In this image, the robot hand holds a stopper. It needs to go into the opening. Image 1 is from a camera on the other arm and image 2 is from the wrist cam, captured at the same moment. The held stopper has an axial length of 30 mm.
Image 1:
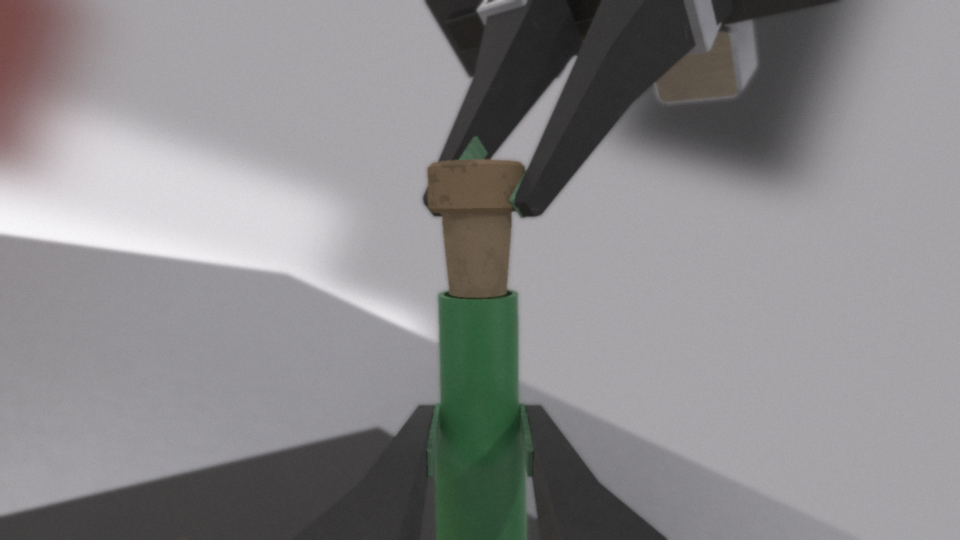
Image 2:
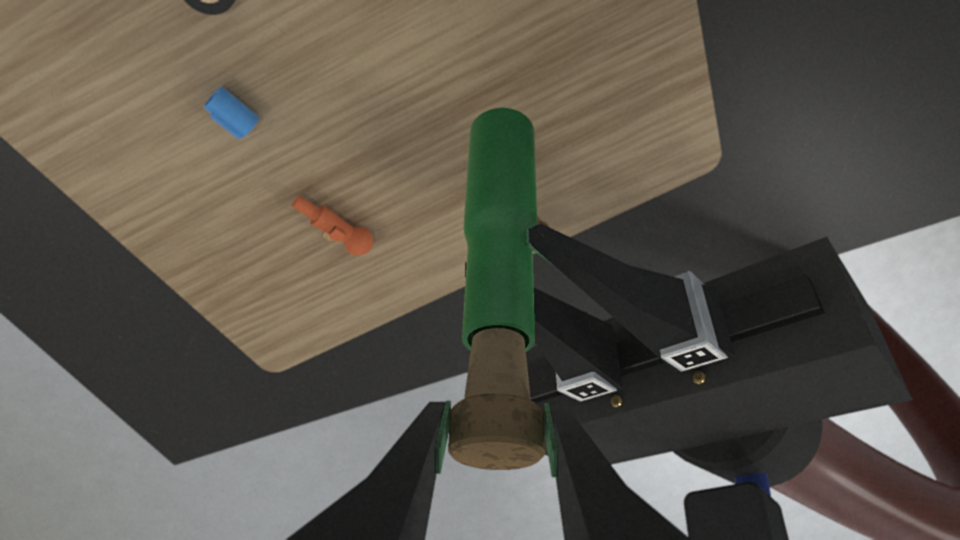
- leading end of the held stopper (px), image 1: x=478, y=292
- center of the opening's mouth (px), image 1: x=478, y=293
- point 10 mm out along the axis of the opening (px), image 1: x=477, y=251
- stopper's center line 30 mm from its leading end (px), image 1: x=476, y=163
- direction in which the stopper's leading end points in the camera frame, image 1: [0.01, 0.99, 0.12]
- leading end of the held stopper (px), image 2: x=498, y=341
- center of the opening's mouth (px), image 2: x=498, y=340
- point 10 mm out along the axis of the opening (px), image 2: x=497, y=375
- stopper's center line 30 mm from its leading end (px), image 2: x=496, y=456
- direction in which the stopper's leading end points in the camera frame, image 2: [0.04, -0.81, 0.58]
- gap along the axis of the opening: 0 mm
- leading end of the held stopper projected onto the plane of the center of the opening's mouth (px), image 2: x=498, y=340
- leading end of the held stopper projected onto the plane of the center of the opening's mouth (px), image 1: x=478, y=293
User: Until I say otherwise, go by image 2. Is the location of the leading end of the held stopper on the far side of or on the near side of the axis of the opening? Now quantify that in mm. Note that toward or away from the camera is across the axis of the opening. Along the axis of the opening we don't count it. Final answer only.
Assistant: 0 mm
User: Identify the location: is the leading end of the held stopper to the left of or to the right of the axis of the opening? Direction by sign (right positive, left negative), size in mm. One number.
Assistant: 0
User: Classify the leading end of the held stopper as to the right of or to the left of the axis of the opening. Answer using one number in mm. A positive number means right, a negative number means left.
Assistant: 0
